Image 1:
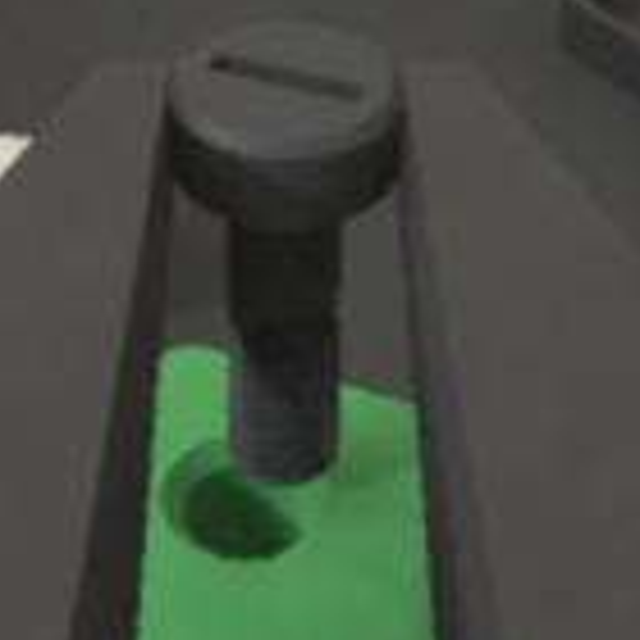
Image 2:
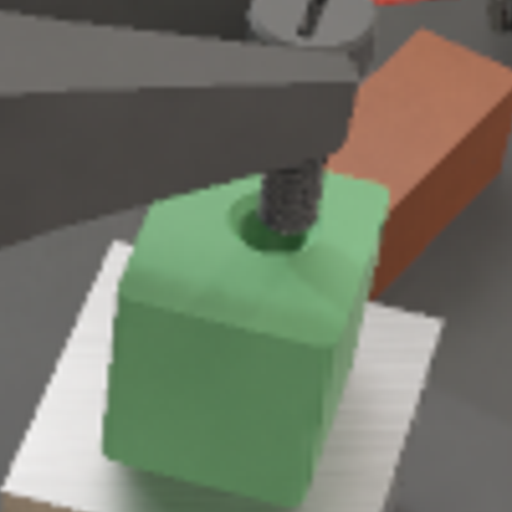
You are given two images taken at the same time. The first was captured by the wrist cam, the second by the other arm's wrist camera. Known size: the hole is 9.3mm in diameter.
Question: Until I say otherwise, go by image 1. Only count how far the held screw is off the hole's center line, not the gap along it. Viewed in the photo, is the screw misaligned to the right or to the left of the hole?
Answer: Right

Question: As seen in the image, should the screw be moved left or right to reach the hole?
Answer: Left

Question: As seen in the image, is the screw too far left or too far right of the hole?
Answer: Too far right

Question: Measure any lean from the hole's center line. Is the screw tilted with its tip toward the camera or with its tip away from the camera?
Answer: It's tilted 2.0° with its tip away from the camera.

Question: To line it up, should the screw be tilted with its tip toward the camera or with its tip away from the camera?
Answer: Tilt it 2.0° with its tip toward the camera.

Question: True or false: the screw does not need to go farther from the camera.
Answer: True

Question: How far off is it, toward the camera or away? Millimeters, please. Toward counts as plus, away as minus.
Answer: -0.9 mm

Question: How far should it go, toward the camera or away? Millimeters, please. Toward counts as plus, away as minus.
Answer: +0.9 mm
